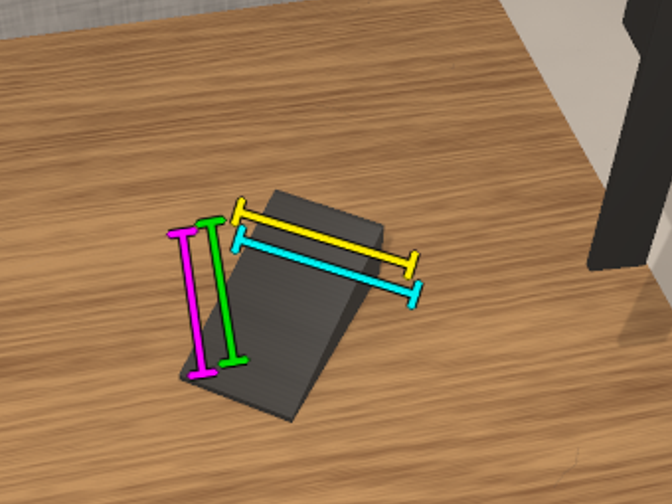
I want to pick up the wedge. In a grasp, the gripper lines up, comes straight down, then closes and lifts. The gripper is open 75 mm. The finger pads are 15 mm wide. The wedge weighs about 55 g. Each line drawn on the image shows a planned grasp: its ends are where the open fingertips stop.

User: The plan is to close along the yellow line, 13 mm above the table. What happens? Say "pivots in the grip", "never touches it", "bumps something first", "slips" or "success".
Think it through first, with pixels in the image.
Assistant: Open fingertips: (238, 211) and (411, 265)
Way in: clear.
The fingers overlap it by 14 mm from their tips.
Width at the pads: 46 mm
Once gripped, the pads press on it head-on.
Weight: about 55 g
Center of mass: (295, 289), 28 mm horizontally from the middle of where it's gripped
The pads can hold that.
Answer: success
